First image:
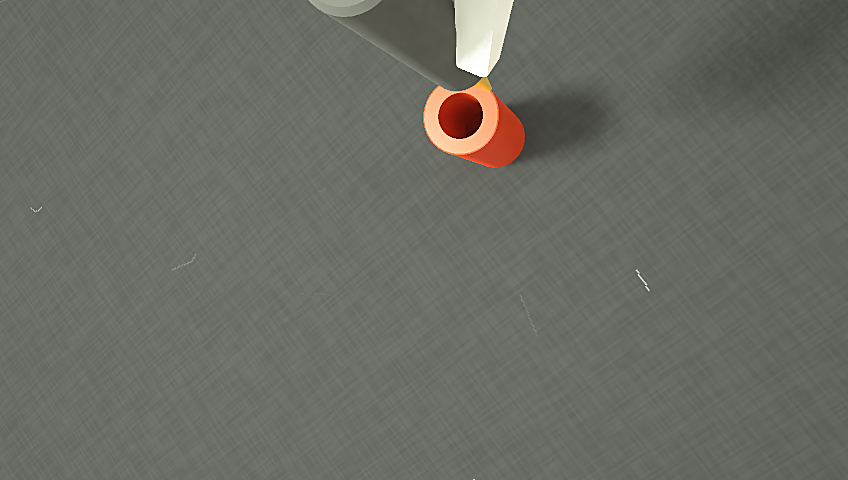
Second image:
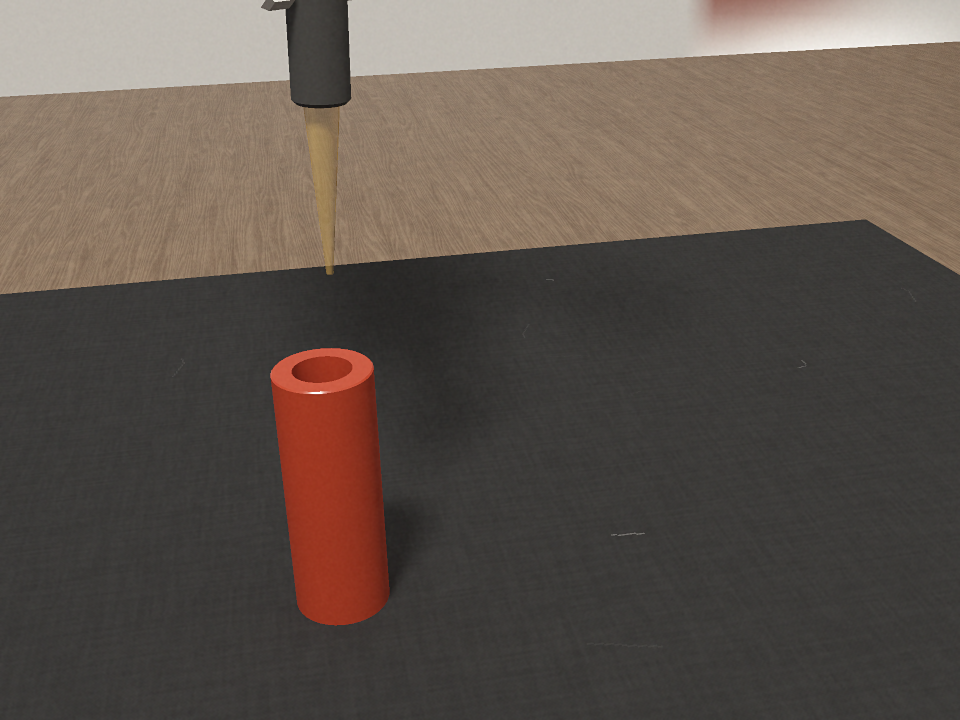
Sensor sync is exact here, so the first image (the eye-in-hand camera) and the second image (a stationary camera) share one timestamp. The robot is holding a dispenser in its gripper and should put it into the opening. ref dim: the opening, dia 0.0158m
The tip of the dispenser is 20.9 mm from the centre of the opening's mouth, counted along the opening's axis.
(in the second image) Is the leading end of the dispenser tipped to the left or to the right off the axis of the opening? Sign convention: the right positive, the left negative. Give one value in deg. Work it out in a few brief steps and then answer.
Leading end at x=329, y=273
50 mm back along its center line: x=320, y=80
If it were straight, that would be at x=313, y=80
The difference has a component of 7.1 px to the right
At about 4.16 px/mm, that's 7.1 / 4.16 = 1.7 mm
Its tail end leans asin(1.7 / 50) = 2° that way, so its leading end points to the left
=> -2
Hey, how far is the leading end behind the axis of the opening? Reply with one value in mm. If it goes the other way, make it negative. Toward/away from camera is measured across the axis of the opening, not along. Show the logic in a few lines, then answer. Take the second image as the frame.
The second image: leading end at x=329, y=273, opening at x=322, y=369
The first image: leading end at x=488, y=88, opening at x=460, y=115
Let g be the gap along the axis, d the offset away from the second image's camera, and s the offset to the right in the second image
s ≈ 4.2 mm
In the second image it looks 24.8 mm out along the axis: 0.9 g + 0.43 d = 24.8
In the first image it looks -11.5 mm across the axis (down is positive): -0.94 d + 0.34 s = -11.5
Solving: g = 21.0 mm, d = 13.8 mm
=> 13.8
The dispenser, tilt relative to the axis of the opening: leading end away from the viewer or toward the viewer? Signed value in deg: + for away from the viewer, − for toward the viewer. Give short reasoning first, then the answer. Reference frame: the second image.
If it were straight, the dispenser would be seen about 69° from end-on
It's seen about 69° from end-on
Its tail end leans 69 - 69 = 0°
=> 0
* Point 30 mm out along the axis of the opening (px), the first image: x=438, y=102
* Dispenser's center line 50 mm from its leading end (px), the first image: x=453, y=56
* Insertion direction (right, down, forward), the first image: [0.27, -0.05, 0.96]
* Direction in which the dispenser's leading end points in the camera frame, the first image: [0.25, -0.08, 0.96]
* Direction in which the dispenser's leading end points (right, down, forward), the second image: [-0.01, 0.90, 0.43]
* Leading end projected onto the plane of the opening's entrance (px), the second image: x=336, y=345
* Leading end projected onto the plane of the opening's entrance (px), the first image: x=499, y=99
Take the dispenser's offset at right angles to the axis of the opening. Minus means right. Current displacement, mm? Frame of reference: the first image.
-13.5 mm
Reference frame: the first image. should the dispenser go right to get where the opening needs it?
no
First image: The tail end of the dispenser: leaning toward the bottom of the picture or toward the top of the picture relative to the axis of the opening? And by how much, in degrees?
Down, 2 degrees
